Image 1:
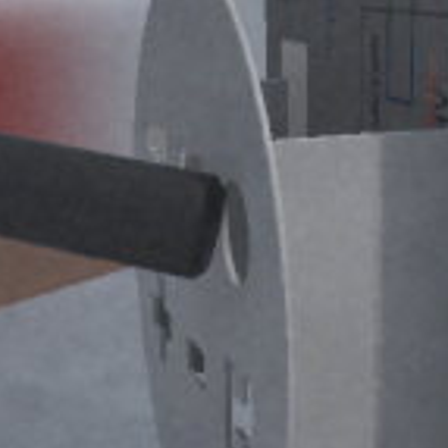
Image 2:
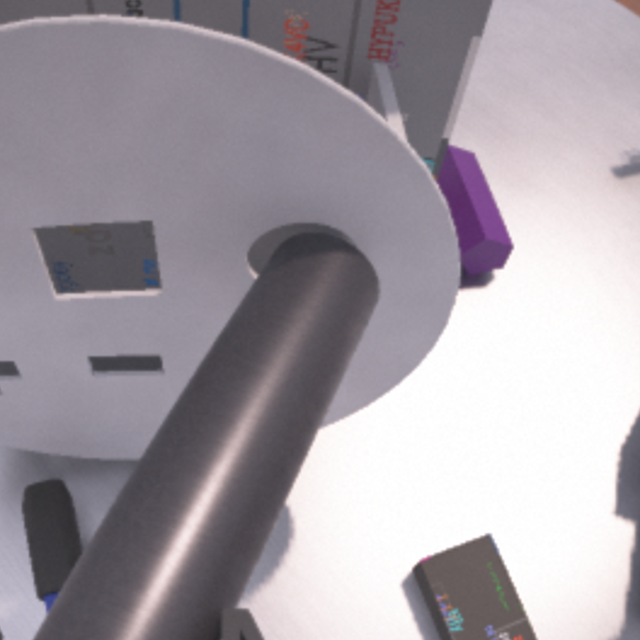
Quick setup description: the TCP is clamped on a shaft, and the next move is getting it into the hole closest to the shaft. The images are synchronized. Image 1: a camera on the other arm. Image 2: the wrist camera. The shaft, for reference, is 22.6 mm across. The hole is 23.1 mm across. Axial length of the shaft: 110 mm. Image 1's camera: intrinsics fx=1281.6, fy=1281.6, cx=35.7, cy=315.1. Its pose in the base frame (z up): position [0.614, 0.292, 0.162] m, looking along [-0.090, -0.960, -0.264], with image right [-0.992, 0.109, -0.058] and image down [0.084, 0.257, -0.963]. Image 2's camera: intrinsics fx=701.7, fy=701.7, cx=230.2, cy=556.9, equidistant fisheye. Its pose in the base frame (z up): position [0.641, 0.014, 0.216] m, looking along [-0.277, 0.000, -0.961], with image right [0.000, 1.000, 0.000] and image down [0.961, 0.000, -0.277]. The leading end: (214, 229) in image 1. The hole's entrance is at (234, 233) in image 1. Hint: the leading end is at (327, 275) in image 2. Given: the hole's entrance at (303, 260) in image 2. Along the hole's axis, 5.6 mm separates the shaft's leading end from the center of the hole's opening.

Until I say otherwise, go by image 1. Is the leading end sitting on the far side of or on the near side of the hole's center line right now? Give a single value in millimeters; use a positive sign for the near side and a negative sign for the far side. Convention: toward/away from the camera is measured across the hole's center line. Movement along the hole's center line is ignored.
4.7
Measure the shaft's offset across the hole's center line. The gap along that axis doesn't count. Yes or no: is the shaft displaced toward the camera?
Yes
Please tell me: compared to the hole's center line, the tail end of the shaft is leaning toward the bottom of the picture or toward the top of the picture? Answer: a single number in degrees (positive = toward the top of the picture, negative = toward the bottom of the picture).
16
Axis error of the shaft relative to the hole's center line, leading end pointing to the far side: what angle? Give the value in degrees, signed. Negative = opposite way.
-21
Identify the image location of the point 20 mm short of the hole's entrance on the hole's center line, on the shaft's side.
(142, 240)
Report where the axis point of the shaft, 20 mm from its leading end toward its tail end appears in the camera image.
(122, 210)
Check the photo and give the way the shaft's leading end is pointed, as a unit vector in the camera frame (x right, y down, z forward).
[0.94, 0.22, -0.25]
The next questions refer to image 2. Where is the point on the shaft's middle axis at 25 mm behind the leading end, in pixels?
(283, 353)
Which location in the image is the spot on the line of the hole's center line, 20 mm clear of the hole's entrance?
(308, 339)
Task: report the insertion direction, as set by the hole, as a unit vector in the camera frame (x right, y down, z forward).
[0.00, -0.96, 0.28]
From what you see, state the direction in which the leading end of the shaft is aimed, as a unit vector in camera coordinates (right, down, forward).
[0.40, -0.81, 0.44]
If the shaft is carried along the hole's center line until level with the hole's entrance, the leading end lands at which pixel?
(325, 254)
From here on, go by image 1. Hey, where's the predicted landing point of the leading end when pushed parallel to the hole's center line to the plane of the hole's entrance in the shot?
(240, 227)
